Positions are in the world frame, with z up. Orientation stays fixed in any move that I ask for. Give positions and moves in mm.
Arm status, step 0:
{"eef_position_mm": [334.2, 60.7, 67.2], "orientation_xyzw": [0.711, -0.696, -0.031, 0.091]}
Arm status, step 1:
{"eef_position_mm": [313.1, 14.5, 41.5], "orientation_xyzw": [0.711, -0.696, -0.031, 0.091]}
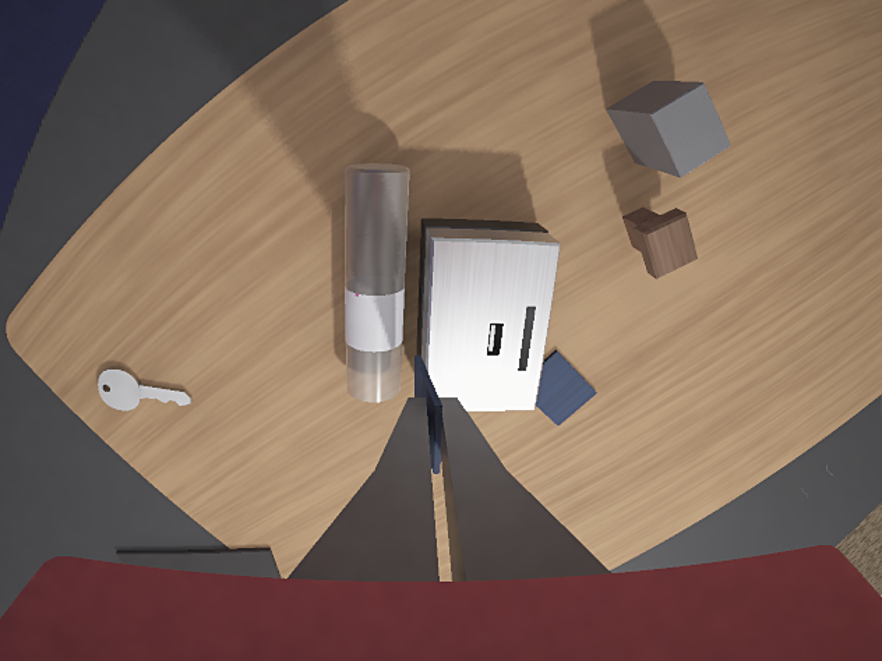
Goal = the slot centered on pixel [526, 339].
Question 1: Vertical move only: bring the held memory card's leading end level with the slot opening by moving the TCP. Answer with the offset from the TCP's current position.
[0.0, 0.0, -8.6]
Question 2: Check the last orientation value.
[0.711, -0.696, -0.031, 0.091]
